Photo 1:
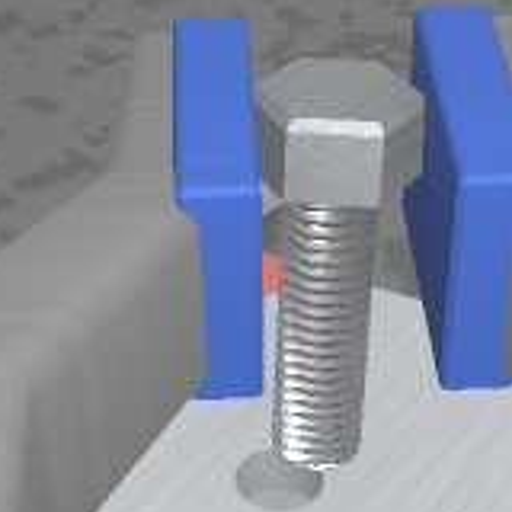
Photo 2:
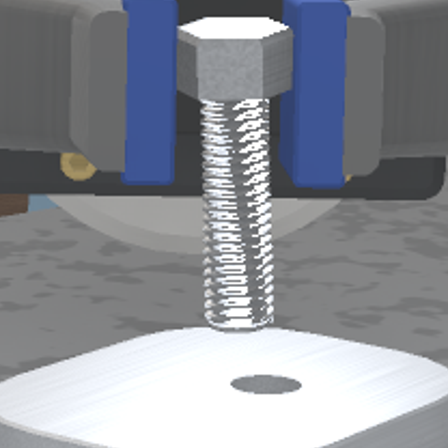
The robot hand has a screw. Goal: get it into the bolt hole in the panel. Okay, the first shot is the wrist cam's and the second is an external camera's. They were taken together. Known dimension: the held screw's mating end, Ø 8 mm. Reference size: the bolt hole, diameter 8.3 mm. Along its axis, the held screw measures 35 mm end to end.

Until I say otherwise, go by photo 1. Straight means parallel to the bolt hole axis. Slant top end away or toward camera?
toward
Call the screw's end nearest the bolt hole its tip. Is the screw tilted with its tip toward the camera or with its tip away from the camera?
It's tilted 5° with its tip toward the camera.
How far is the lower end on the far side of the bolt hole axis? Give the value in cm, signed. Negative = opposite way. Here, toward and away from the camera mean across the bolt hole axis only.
-0.2
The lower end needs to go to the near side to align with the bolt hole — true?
no
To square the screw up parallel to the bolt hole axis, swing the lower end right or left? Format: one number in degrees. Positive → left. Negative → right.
-2
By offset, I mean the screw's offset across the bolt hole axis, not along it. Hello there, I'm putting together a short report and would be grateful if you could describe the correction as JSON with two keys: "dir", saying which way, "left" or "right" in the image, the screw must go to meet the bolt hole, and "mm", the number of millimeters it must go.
{"dir": "left", "mm": 3}
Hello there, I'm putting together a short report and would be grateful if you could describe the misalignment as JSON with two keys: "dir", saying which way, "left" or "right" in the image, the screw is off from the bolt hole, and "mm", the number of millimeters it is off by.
{"dir": "right", "mm": 3}
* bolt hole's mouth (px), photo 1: (279, 478)
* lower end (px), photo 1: (315, 443)
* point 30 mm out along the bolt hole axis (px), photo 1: (276, 215)
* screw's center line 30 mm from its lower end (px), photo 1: (334, 145)
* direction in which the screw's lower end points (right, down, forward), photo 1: [0.01, 0.86, 0.51]
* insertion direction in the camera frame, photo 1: [0.06, 0.82, 0.57]
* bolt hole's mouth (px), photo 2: (266, 384)
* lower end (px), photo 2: (239, 322)
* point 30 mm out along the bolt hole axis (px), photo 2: (273, 128)
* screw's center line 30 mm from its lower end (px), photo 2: (234, 70)
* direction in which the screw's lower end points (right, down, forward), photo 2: [0.01, 0.96, 0.27]
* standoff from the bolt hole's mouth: 0.7 cm
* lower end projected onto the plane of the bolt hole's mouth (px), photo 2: (237, 378)
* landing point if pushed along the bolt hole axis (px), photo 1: (315, 496)
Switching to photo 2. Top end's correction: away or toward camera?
away
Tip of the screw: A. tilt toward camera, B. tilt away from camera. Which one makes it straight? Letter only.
A
